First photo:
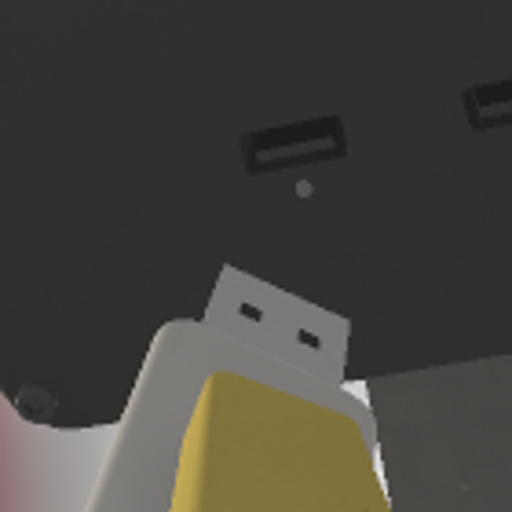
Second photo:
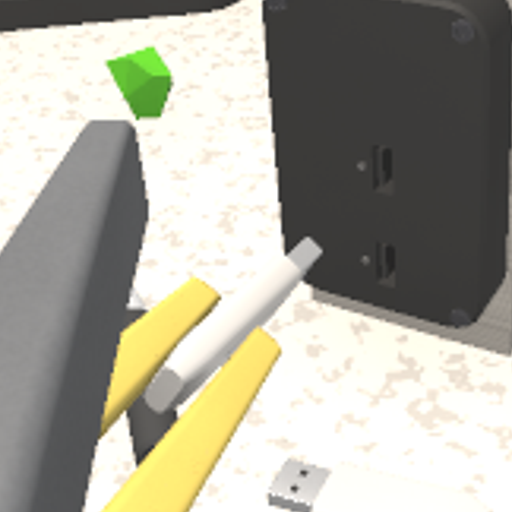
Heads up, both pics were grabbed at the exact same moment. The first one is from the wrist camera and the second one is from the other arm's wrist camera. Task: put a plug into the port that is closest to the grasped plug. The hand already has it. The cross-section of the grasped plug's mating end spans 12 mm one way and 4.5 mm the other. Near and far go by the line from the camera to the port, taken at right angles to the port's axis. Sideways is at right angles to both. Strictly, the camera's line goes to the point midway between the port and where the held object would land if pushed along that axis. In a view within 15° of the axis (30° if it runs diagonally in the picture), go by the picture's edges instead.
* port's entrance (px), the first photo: [293, 145]
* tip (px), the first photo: [278, 312]
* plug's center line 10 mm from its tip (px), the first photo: [263, 378]
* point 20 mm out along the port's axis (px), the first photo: [288, 223]
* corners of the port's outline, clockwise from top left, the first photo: [237, 134], [339, 114], [350, 155], [247, 175]
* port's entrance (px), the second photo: [382, 170]
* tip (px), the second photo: [302, 259]
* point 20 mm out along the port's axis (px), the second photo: [341, 212]
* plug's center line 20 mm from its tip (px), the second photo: [251, 307]
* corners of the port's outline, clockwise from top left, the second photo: [371, 144], [391, 149], [393, 195], [373, 191]
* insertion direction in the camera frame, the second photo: [0.46, -0.45, 0.77]
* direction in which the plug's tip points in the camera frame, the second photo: [0.44, -0.38, 0.81]
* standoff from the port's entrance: 39 mm
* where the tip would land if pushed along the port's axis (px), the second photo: [387, 171]
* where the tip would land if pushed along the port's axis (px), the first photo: [291, 135]

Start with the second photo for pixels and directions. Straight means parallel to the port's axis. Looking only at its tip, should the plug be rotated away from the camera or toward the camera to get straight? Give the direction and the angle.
Toward the camera, 5°

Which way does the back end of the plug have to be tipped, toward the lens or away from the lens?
Away from the lens

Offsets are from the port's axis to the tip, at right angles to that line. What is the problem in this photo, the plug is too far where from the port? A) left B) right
B

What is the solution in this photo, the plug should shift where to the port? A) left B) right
A

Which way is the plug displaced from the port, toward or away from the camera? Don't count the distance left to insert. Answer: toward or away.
toward

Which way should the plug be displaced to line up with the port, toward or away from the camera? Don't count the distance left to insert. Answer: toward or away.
away

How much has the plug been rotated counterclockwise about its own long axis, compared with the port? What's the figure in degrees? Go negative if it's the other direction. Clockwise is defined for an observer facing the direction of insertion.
-34

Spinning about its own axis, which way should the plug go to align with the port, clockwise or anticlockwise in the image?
It should go anticlockwise.

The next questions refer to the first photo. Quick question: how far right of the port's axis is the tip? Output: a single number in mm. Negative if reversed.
0
